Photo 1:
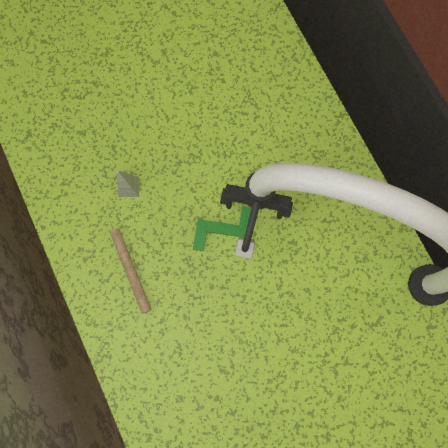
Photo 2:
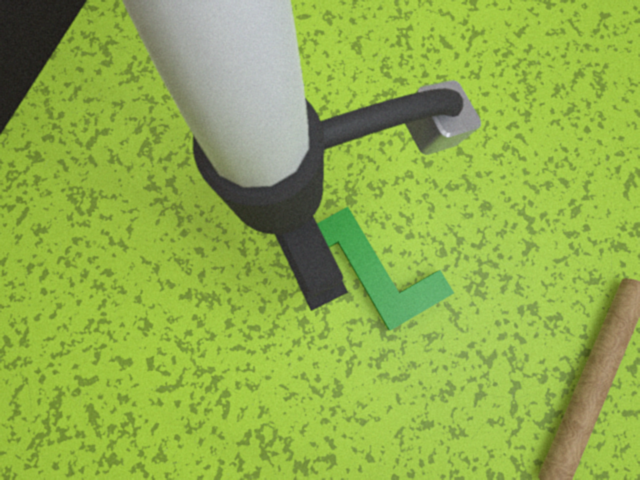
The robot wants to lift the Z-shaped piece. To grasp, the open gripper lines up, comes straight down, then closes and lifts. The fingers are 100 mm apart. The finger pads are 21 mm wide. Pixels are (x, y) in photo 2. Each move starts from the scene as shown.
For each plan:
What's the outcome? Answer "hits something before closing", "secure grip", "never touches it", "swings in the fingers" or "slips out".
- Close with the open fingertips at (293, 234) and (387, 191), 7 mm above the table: hits something before closing
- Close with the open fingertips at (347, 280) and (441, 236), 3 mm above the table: secure grip
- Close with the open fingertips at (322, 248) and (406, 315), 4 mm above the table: hits something before closing
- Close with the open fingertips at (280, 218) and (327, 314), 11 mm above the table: secure grip
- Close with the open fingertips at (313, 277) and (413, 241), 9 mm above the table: secure grip
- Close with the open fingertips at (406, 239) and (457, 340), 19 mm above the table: never touches it
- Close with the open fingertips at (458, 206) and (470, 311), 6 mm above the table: never touches it
